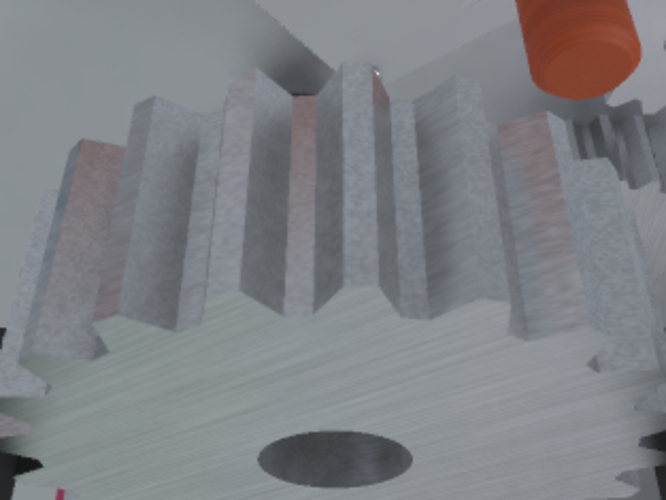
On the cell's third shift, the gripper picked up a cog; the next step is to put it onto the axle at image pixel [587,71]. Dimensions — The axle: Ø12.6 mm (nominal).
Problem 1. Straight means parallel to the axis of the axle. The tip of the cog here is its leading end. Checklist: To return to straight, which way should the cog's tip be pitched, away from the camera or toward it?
The tip should be pitched 3° toward the camera.

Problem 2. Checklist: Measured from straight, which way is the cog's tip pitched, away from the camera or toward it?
The tip is pitched 3° away from the camera.

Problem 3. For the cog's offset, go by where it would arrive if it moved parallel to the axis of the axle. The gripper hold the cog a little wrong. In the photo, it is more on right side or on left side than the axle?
Left side

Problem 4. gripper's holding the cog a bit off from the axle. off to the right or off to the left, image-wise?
to the left
